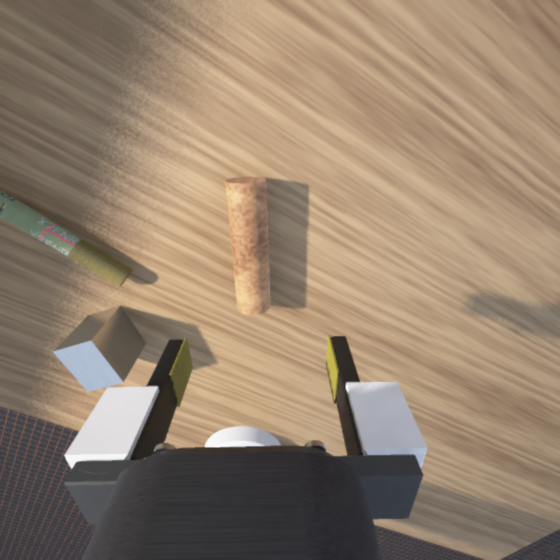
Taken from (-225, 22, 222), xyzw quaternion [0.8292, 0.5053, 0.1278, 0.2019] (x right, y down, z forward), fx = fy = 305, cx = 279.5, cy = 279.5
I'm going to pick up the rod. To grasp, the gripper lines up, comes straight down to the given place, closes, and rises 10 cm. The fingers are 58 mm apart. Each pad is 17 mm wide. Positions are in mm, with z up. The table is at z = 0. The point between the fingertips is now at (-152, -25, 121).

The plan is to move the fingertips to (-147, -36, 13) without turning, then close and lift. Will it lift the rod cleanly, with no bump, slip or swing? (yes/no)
yes
